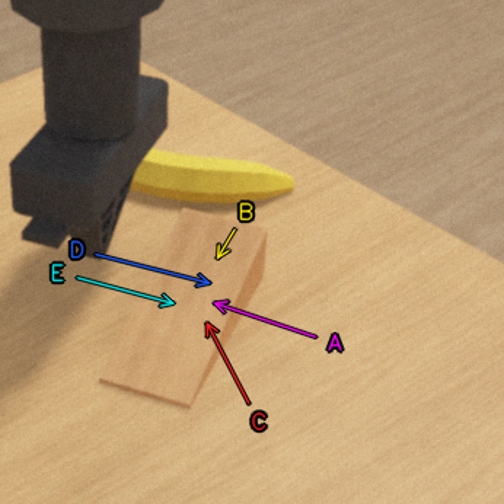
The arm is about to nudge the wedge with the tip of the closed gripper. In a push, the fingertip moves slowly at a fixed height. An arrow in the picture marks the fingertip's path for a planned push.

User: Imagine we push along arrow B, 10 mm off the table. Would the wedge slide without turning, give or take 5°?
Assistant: Yes.
